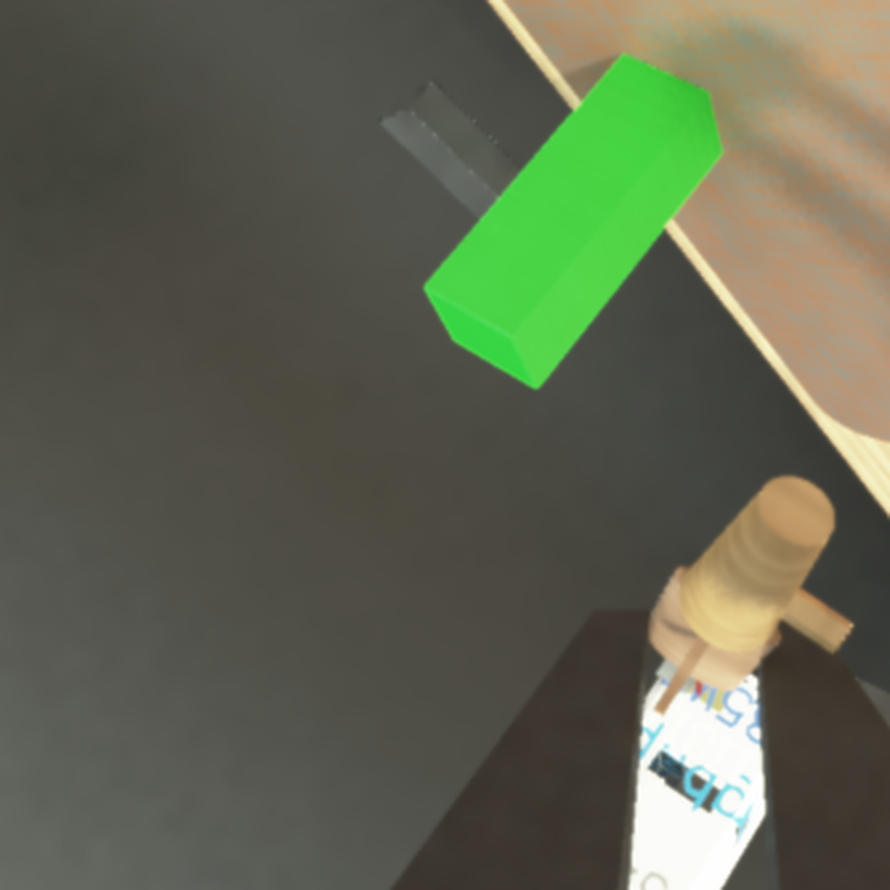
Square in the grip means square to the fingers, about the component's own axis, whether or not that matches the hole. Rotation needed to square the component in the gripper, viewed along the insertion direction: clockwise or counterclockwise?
Counterclockwise

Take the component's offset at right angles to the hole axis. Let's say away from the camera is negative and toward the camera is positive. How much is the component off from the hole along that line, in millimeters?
-2.0 mm

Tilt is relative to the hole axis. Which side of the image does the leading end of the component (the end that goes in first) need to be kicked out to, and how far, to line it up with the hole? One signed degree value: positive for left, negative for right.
-9°

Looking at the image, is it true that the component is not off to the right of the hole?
No

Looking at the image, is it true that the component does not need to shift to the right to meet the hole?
Yes

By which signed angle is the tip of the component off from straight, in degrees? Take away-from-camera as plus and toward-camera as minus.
+7°
